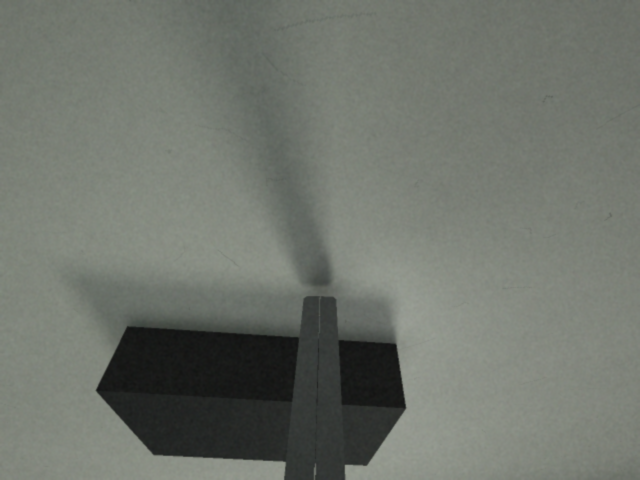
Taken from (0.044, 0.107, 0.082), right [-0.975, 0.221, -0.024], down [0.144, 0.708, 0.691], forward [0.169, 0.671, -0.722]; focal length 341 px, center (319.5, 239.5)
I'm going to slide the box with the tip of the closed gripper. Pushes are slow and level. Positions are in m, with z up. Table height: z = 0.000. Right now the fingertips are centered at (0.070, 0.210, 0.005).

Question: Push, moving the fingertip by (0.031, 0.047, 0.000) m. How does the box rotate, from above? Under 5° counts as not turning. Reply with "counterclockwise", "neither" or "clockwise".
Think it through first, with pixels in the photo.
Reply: The push goes from (319, 301) to (278, 364).
In the photo, it goes mostly down.
The center of mass is at (262, 405). Projected to the push's height, it's at (265, 387).
The push's line passes through the center of mass.
Pushing down, through the center of mass, slides it with almost no turn.
Answer: neither

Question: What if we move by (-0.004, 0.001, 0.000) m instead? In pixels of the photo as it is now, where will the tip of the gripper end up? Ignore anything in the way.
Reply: (329, 302)
